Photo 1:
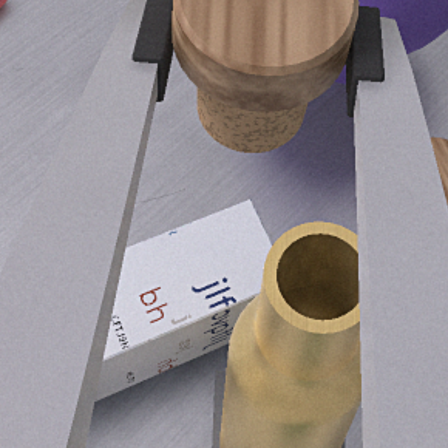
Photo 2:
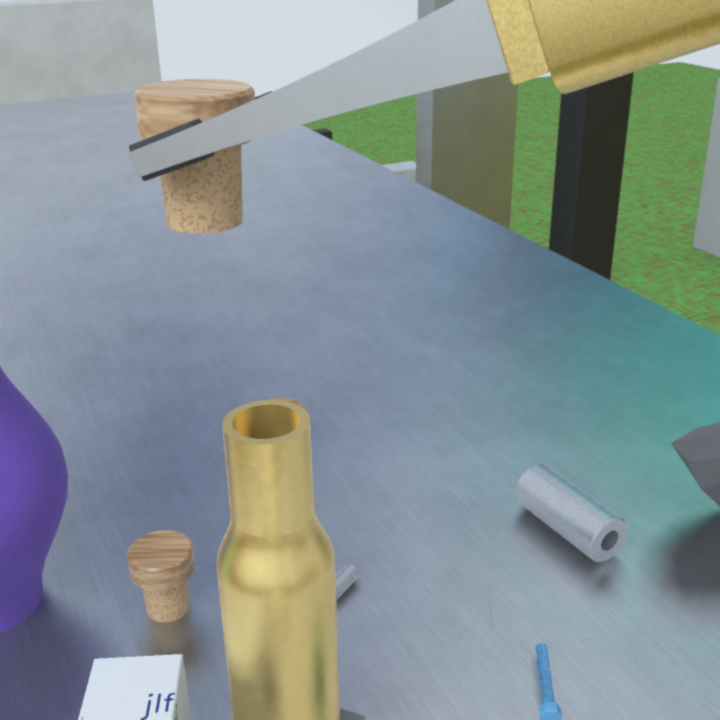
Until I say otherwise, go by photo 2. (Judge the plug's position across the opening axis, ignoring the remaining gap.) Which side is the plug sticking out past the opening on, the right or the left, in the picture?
left
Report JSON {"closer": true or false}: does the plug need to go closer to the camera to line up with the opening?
{"closer": false}
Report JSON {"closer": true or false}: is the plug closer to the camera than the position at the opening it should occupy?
{"closer": true}
